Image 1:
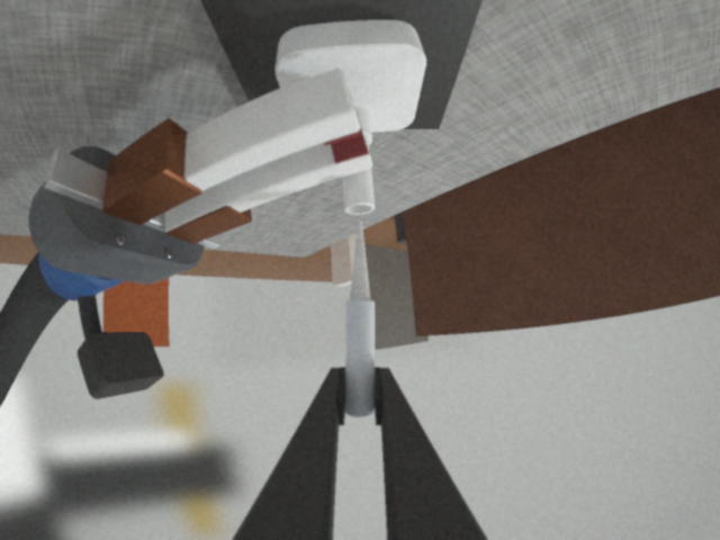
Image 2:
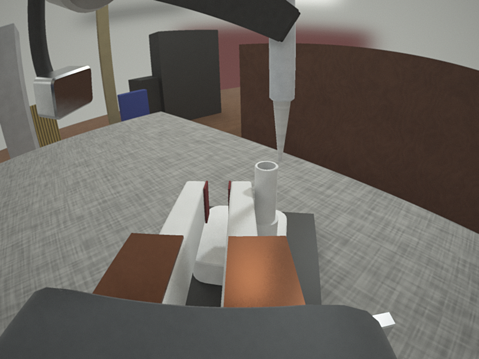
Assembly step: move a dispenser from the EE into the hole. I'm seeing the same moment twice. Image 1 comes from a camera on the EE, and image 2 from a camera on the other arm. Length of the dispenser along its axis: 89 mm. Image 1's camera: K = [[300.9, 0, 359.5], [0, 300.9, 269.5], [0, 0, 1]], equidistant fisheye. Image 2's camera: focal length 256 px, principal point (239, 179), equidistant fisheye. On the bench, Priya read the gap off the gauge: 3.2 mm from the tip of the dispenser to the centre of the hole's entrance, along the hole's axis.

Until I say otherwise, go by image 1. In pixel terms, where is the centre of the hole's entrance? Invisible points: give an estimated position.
(359, 209)

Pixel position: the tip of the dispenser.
(359, 221)

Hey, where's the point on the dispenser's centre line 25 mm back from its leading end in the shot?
(359, 274)

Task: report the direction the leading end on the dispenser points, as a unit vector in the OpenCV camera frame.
[0.00, -0.98, 0.18]

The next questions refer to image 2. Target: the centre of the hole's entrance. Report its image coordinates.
(266, 165)

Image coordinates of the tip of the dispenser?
(279, 161)

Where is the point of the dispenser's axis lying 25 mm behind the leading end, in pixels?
(281, 120)

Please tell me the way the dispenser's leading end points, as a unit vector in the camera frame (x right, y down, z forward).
[0.04, 0.84, 0.54]

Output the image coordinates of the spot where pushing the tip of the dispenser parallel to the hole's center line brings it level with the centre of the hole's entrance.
(279, 166)

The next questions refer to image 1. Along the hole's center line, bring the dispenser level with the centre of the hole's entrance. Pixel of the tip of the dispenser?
(359, 215)

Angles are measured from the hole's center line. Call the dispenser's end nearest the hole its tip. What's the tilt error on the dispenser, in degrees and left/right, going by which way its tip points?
4° right

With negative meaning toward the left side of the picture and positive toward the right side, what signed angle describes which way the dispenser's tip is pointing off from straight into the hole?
+4°

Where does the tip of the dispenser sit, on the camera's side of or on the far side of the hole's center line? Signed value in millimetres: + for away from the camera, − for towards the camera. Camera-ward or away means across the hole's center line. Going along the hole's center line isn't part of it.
7.7

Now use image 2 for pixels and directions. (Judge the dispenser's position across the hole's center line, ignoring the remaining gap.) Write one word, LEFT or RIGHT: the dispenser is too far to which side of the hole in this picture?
RIGHT

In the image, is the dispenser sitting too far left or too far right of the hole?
Right
